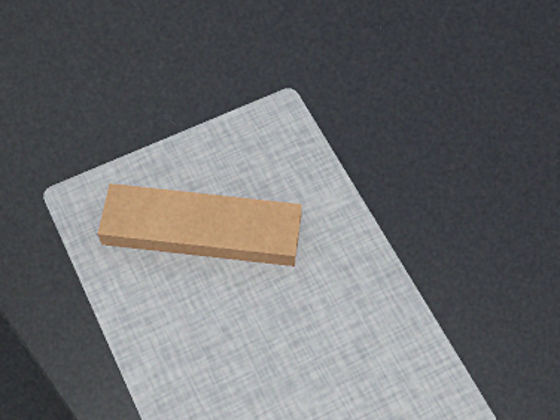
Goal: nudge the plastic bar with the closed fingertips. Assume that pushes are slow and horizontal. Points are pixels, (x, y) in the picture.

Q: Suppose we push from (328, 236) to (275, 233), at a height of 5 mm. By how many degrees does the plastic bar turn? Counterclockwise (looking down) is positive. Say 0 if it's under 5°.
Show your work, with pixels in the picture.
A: In the picture, it goes mostly left.
The center of mass is at (201, 224).
The push's line passes through the center of mass.
Pushing left, through the center of mass, slides it with almost no turn.
Answer: 0
